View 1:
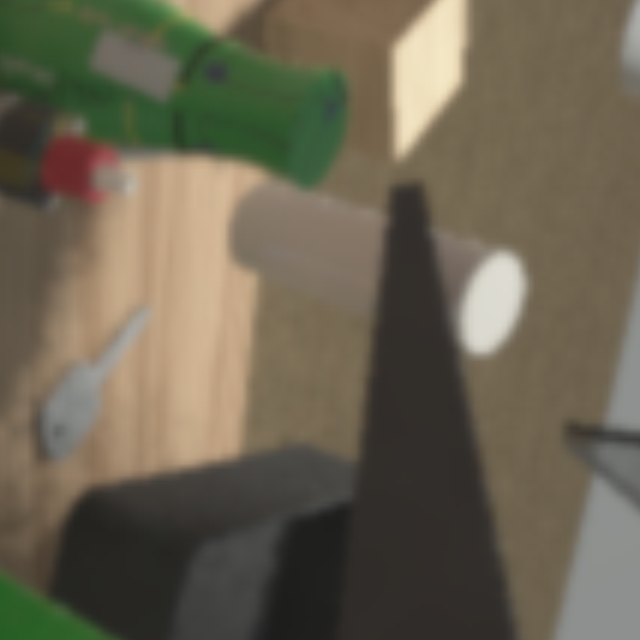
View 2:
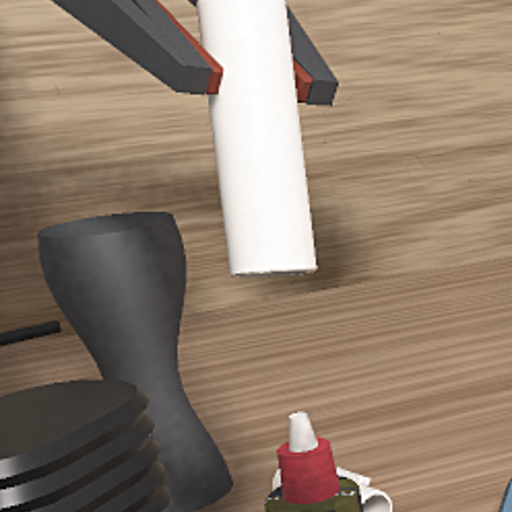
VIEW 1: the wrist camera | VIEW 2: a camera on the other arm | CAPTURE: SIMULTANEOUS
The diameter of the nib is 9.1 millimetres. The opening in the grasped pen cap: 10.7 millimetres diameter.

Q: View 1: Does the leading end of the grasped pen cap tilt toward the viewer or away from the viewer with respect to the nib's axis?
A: Away

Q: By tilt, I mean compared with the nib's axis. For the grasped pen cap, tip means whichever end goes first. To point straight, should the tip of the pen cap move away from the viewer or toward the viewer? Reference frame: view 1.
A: toward
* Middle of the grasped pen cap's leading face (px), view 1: (258, 225)
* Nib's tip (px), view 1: (132, 185)
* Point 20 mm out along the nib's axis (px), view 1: (250, 222)
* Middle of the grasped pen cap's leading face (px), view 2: (274, 274)
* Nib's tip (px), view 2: (297, 415)
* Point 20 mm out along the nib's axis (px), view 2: (275, 289)
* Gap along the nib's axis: 22.0 mm
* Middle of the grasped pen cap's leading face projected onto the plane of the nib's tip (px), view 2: (299, 412)
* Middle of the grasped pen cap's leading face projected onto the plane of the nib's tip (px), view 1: (126, 184)

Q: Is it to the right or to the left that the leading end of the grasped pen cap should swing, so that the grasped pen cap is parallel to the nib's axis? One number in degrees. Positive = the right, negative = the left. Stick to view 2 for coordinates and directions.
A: 3

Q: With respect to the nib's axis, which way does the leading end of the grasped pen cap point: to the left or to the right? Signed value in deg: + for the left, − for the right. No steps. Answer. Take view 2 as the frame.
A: 3
